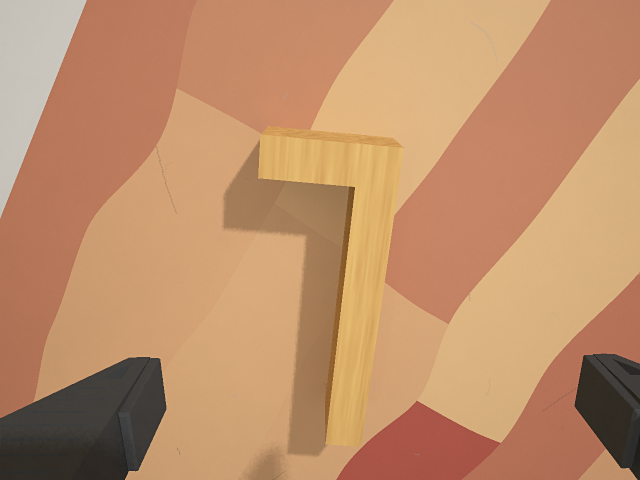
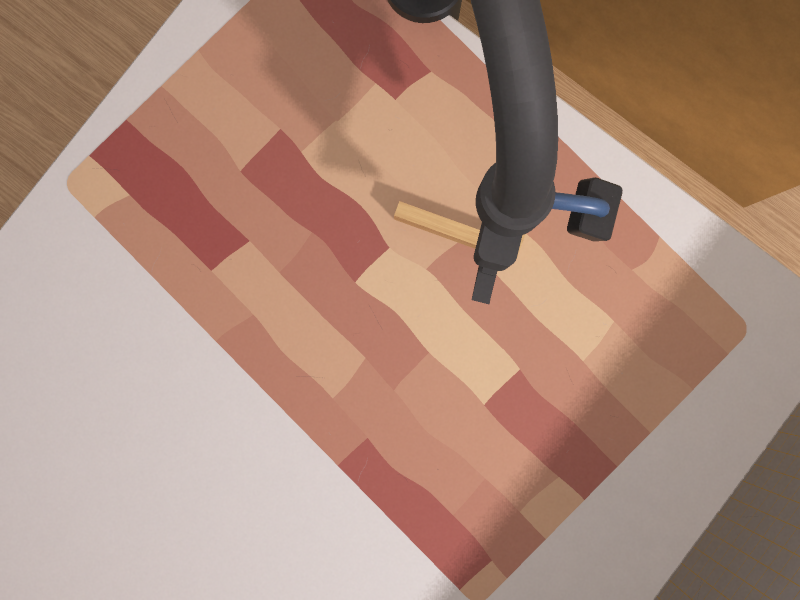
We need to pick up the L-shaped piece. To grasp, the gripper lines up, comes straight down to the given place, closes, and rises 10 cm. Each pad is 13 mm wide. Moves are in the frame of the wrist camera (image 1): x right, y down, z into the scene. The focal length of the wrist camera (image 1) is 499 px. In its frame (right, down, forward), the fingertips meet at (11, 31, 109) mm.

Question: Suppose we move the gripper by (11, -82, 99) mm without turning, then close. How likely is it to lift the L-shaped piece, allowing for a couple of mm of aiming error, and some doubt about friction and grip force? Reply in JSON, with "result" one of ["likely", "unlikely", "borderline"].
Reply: {"result": "unlikely"}
